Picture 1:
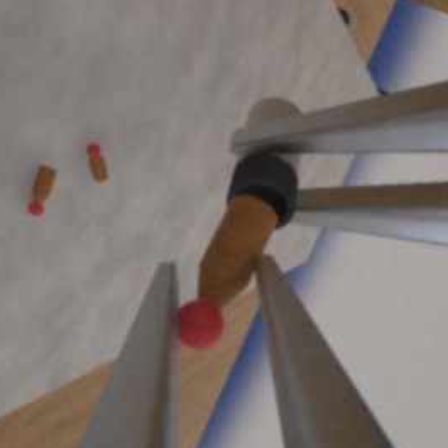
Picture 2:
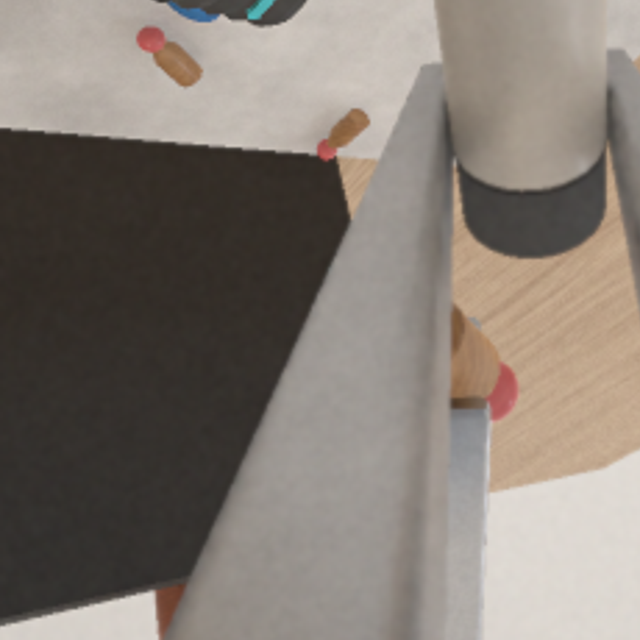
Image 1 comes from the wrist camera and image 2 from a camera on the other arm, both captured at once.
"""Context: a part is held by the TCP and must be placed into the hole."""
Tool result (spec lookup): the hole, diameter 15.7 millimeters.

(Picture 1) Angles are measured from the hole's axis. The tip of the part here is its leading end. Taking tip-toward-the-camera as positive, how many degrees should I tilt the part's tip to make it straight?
-17.5 degrees

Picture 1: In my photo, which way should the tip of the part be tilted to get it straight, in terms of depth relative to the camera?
Away from the camera

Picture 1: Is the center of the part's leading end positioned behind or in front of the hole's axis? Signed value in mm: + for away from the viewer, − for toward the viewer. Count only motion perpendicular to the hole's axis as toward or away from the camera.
-18.1

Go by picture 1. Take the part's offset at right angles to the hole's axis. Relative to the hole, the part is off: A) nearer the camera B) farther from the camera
A

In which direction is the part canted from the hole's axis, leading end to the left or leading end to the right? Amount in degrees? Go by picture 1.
Right, 13.0°

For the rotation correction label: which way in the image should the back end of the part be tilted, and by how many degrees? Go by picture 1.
Right, 13.0°
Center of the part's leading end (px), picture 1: (254, 210)
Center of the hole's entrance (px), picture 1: (260, 206)
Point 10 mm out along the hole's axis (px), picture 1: (256, 229)
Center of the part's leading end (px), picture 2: (424, 333)
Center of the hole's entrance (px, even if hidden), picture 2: (534, 204)
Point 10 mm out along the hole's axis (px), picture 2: (537, 252)
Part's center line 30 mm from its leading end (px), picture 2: (485, 387)
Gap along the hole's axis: 22.9 mm
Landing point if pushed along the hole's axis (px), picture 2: (404, 229)
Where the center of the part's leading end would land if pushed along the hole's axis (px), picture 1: (265, 155)

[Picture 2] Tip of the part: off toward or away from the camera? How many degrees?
Toward, 15.8°

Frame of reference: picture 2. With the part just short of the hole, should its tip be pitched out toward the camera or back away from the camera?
Back away from the camera
